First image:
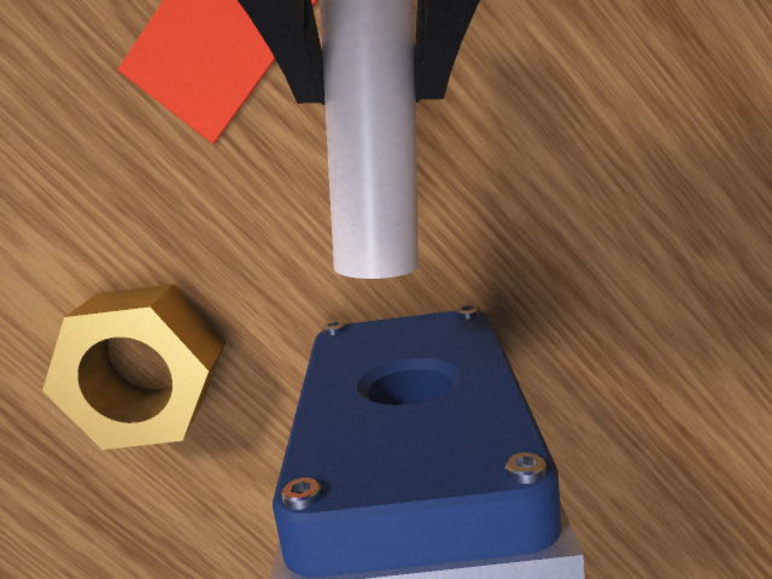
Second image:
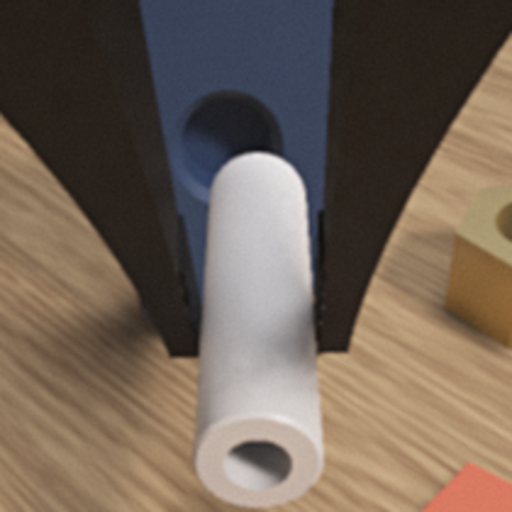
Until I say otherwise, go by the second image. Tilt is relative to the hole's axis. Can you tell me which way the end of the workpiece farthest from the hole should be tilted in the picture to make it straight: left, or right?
Right

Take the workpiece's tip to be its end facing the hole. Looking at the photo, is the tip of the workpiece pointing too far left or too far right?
It's pointing too far right.

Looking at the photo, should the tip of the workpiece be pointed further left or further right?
It should be pointed further left.

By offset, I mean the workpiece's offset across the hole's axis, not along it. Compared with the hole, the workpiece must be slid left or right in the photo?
Left

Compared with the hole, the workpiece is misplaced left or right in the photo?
Right

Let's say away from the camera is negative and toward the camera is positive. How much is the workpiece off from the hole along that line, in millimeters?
+2.9 mm
